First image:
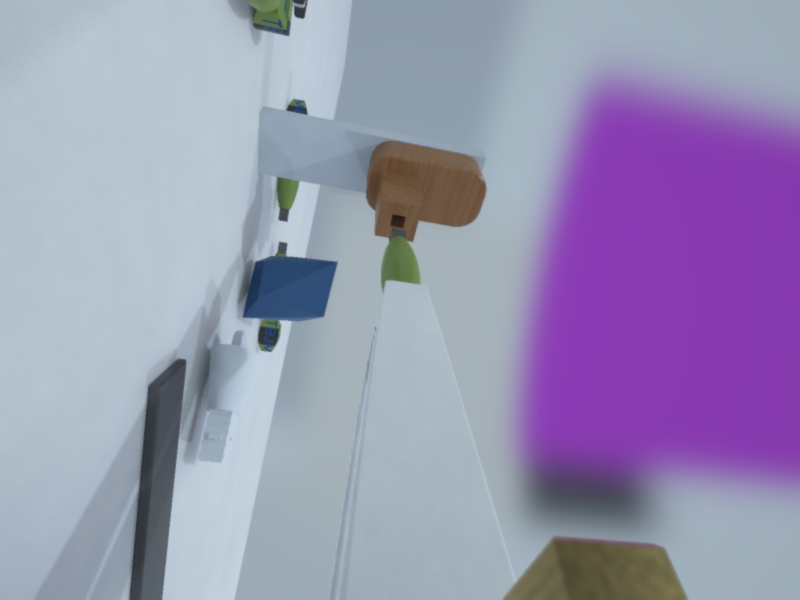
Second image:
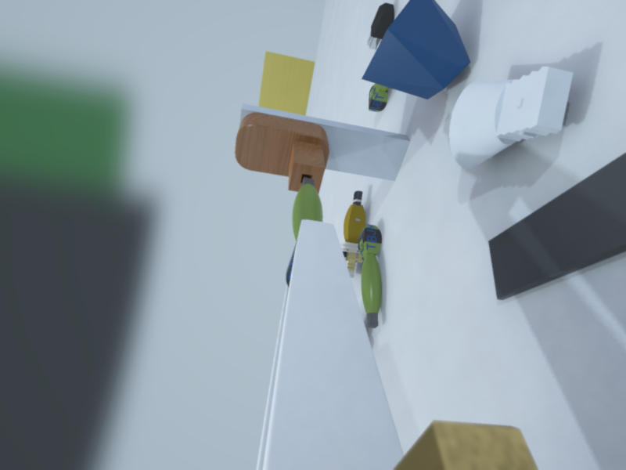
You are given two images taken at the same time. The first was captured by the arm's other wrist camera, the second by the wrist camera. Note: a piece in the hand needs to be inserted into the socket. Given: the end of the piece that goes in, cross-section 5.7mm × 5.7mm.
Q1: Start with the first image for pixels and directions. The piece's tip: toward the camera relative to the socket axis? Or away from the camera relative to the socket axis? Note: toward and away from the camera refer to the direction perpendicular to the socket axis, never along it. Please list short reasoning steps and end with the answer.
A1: The first image: tip at (396, 234), socket at (397, 221)
The second image: tip at (307, 182), socket at (306, 179)
Let g be the gap along the axis, d the offset away from the first image's camera, and s the offset to the right in the first image
s ≈ -0.6 mm
In the first image it looks 5.5 mm out along the axis: 0.49 g + 0.87 d = 5.5
In the second image it looks 1.7 mm out along the axis: 0.48 g - 0.88 d - 0.01 s = 1.7
Solving: g = 7.4 mm, d = 2.1 mm
Answer: Away
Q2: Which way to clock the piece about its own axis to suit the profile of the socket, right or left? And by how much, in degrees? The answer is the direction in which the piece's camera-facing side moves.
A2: Left, 5 degrees
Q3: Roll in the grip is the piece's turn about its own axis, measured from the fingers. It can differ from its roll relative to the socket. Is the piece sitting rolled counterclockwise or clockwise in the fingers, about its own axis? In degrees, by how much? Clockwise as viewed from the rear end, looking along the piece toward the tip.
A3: Clockwise, 5 degrees
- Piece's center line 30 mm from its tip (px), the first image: (400, 275)
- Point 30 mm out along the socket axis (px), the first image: (399, 259)
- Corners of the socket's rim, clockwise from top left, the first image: (392, 214), (406, 216), (403, 228), (389, 226)
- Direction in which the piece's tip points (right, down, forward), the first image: [-0.05, -0.61, 0.79]
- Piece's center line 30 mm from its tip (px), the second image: (307, 213)
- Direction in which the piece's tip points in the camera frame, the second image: [-0.01, -0.61, 0.79]
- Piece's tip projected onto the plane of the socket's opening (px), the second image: (307, 175)
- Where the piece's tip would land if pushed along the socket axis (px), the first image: (396, 225)
